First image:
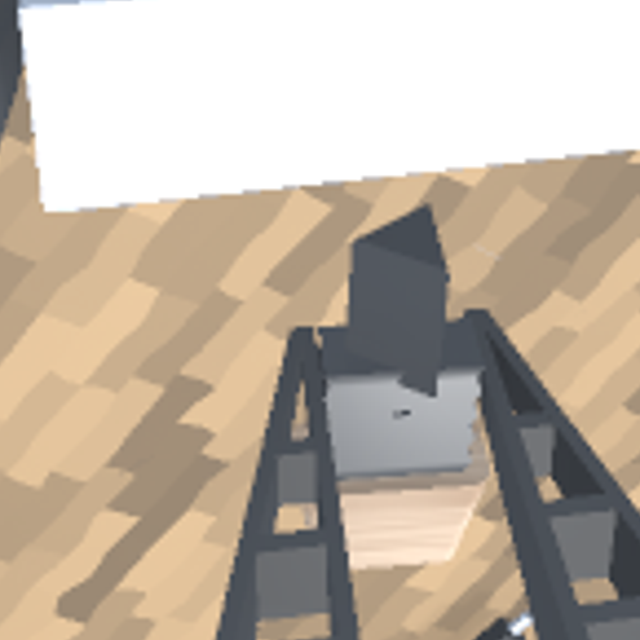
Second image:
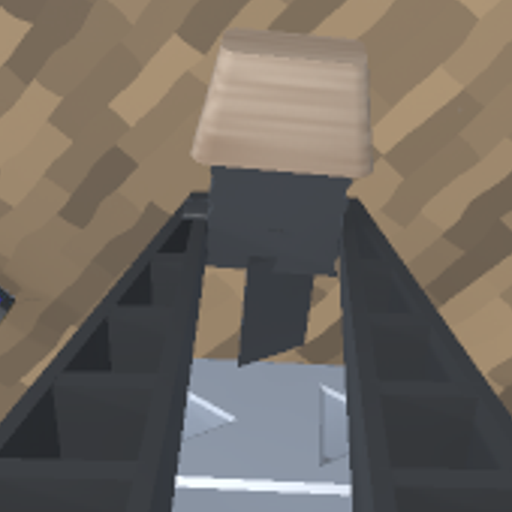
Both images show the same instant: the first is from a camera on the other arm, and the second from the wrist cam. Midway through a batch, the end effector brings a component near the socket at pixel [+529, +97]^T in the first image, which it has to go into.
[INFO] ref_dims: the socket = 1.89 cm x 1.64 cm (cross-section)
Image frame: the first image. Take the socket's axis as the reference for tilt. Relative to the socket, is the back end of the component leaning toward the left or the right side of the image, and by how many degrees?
Toward the left side, 4.2 degrees
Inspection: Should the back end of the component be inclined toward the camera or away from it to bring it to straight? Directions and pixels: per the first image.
The back end should be inclined 2.4° toward the camera.
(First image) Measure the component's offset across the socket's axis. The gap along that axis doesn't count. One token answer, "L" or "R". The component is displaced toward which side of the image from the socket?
L
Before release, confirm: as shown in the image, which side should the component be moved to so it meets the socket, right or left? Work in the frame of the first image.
Right
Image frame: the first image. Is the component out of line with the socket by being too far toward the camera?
Yes
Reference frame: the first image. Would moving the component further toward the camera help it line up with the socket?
No
